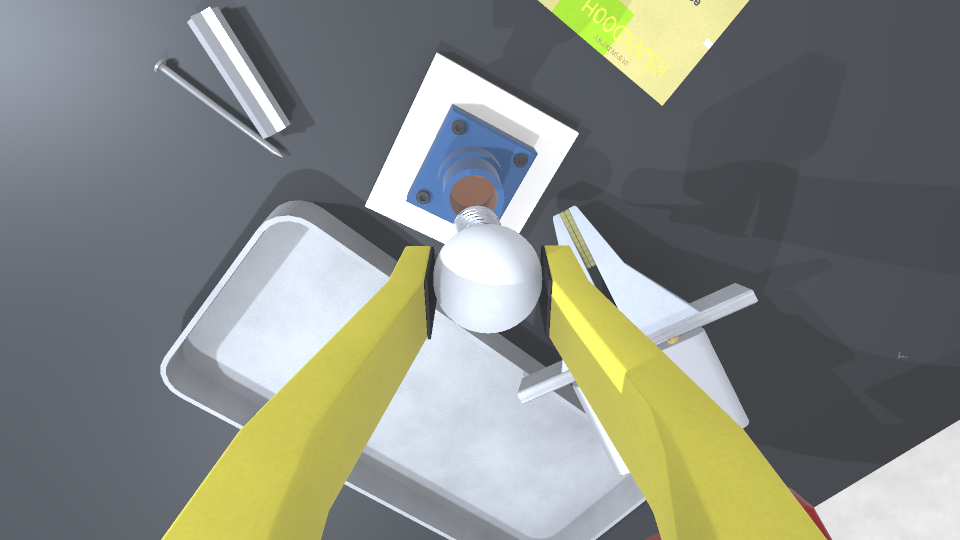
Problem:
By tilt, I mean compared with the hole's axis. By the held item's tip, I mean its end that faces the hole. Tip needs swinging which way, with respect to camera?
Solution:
Away from the camera.
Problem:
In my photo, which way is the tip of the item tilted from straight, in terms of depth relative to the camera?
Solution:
Toward the camera
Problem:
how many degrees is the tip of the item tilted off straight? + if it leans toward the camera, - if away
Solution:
+4°
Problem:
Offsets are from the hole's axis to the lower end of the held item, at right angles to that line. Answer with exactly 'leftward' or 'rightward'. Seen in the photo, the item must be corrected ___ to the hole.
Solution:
rightward
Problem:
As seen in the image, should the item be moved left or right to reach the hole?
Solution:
Right
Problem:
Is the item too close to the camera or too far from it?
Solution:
Too far
